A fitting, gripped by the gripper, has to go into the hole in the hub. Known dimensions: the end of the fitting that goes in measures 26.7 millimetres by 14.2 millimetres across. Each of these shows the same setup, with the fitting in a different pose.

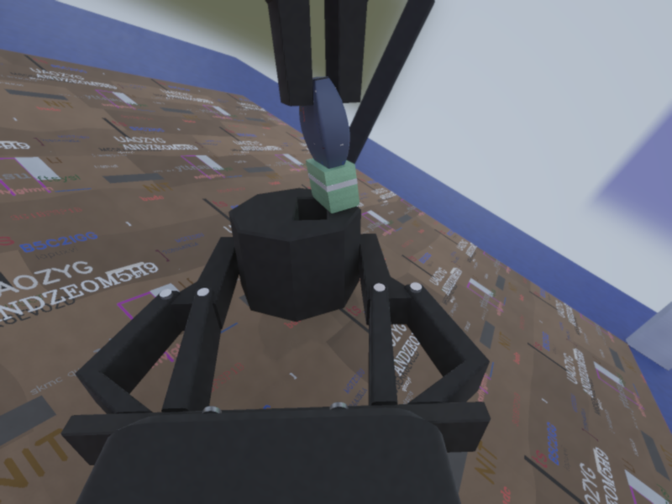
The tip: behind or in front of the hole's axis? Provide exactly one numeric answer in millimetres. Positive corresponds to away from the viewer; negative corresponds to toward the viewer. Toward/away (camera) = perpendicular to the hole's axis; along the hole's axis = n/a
3.4
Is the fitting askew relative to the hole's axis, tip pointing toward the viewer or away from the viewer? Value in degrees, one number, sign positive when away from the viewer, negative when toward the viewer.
0.0
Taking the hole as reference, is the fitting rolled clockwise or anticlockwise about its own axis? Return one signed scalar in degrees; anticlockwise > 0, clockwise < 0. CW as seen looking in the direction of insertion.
19.8
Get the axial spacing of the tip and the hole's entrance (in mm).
1.6

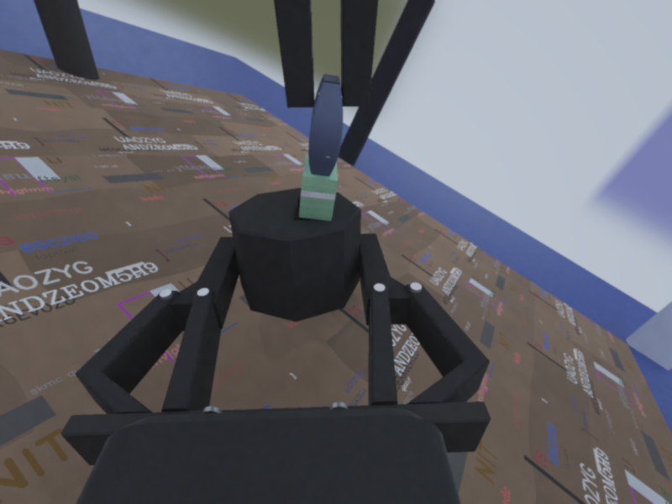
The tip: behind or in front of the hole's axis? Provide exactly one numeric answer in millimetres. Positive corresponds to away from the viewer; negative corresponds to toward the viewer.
-3.6
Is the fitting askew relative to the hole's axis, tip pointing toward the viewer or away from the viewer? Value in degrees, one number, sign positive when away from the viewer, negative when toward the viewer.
6.1
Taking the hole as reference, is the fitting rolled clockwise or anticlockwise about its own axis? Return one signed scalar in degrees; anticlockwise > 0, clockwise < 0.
0.0
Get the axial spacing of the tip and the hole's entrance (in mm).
2.4

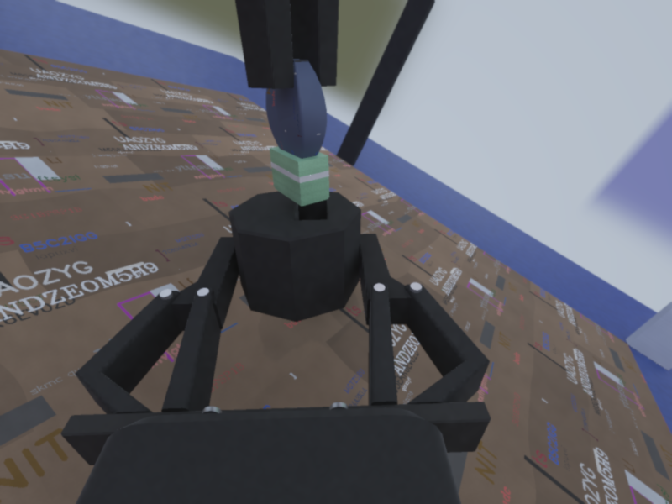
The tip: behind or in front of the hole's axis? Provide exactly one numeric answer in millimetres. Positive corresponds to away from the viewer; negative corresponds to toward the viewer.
-1.9
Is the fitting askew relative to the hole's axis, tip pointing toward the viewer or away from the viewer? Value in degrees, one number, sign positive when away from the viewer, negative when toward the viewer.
1.9
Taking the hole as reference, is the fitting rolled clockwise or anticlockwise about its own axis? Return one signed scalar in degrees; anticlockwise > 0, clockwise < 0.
32.4
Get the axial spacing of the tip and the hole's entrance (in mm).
7.8

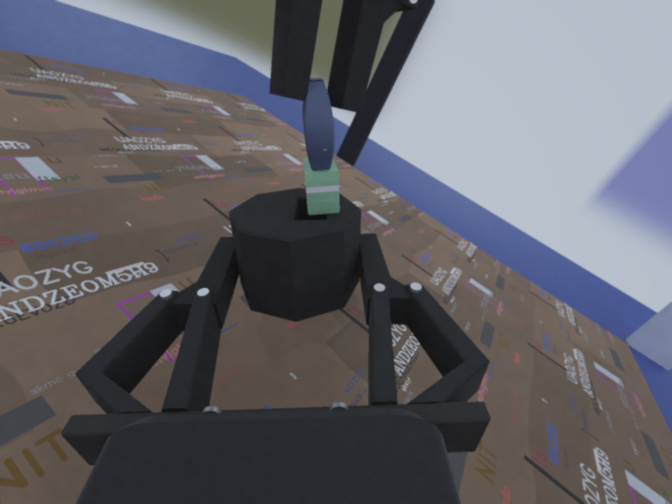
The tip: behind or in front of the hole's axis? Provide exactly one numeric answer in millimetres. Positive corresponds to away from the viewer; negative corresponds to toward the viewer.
2.8
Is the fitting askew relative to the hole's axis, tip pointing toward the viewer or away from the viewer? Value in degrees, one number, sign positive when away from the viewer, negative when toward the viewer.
-0.1
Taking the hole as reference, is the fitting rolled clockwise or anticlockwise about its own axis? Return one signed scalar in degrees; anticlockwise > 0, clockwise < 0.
4.3
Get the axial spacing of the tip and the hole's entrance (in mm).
0.7

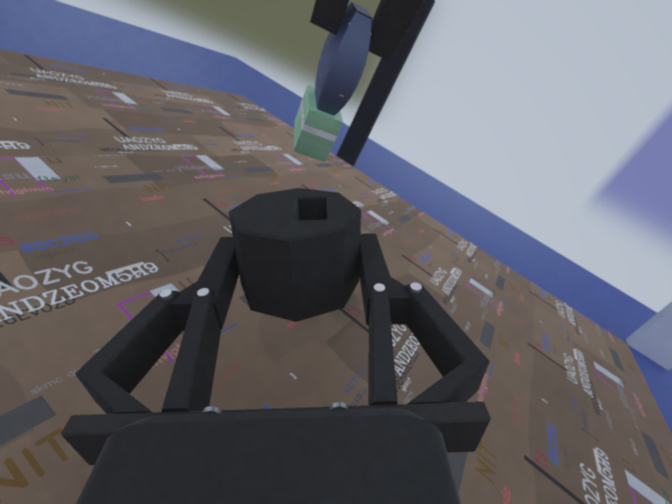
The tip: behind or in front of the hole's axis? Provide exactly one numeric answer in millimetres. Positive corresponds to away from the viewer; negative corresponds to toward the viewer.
5.5
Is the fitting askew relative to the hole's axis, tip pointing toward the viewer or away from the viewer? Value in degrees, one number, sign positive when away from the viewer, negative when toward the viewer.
15.4
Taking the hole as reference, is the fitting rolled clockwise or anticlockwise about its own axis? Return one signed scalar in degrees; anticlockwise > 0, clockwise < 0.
6.2
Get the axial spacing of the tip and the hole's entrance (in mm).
29.1

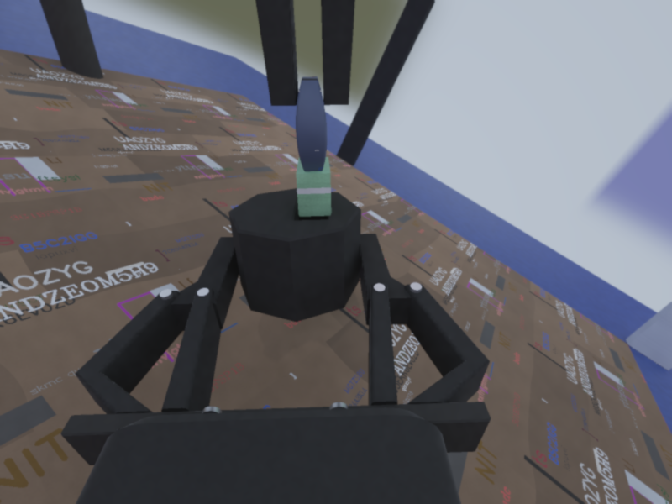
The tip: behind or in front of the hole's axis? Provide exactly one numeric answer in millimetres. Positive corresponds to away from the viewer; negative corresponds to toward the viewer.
-0.7
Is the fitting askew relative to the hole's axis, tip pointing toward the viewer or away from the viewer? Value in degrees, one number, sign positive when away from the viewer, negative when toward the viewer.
0.0
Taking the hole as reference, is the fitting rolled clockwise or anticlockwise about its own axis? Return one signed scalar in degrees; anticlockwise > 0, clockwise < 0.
1.3
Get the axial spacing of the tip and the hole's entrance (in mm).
1.4

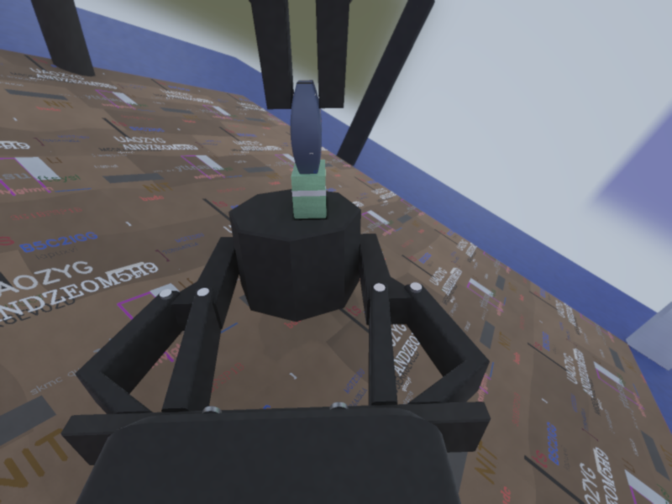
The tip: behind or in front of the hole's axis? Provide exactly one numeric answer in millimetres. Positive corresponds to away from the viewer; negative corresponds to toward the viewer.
0.0
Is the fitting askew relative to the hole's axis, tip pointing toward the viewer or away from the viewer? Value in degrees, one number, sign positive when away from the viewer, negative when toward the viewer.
0.0
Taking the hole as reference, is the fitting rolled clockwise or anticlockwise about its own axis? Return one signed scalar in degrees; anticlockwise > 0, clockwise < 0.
0.0
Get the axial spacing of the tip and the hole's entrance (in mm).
0.1

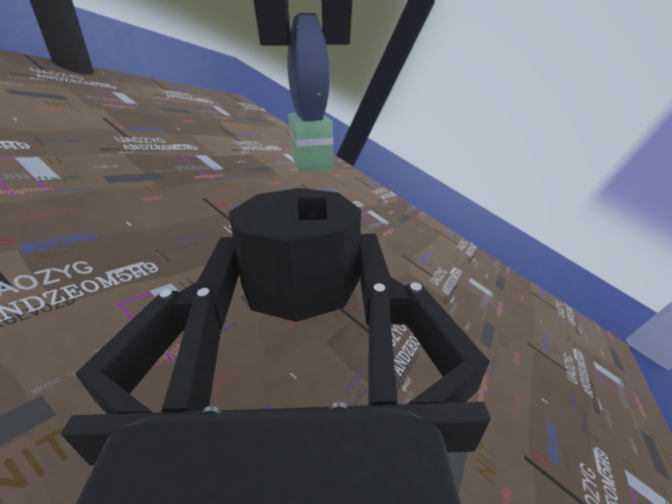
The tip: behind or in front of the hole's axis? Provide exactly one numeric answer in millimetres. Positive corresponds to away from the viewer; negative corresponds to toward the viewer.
-2.5
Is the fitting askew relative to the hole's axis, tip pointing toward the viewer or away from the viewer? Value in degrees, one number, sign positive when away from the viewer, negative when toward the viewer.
0.0
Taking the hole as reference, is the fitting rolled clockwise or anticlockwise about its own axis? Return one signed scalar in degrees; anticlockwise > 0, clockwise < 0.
11.1
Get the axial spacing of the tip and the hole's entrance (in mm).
21.8
